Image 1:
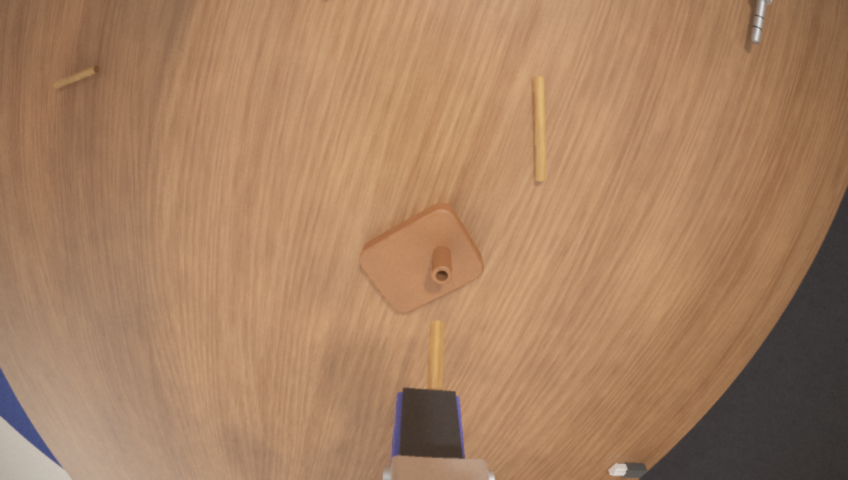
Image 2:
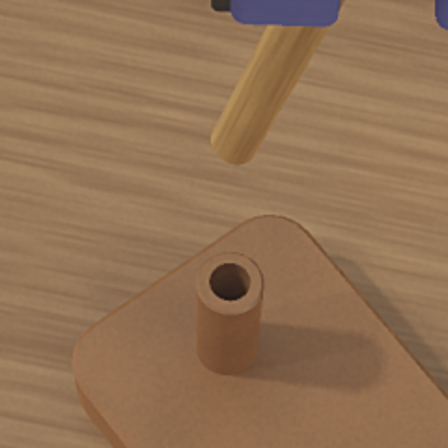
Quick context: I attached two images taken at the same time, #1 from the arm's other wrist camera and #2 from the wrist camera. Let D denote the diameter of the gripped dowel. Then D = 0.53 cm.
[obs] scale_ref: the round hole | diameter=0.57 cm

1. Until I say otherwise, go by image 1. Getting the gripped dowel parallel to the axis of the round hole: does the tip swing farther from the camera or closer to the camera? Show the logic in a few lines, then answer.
Tip at (437, 324)
20 mm back along its center line: (435, 370)
If it were straight, that would be at (436, 361)
The difference has a component of 11.4 px farther from the camera
At about 2.12 px/mm, that's 11.4 / 2.12 = 5.4 mm
Its rear end leans asin(5.4 / 20) = 16° that way, so its tip points closer to the camera
So: Farther
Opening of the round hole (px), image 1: (441, 275)
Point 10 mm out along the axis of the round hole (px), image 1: (441, 287)
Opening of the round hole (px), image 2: (230, 281)
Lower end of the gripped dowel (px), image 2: (233, 143)
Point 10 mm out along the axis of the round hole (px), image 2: (231, 247)
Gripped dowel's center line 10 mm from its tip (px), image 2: (262, 91)
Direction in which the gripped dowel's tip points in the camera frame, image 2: [-0.31, 0.25, 0.92]
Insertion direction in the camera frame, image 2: [-0.05, 0.25, 0.97]
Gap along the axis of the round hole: 37.7 mm
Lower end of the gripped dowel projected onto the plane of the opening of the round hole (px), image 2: (226, 293)
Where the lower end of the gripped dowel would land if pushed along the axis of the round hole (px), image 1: (438, 274)
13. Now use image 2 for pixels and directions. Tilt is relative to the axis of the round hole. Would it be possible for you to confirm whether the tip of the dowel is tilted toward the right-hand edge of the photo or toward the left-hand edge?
It is tilted toward the left-hand edge.
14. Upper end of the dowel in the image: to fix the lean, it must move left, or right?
left
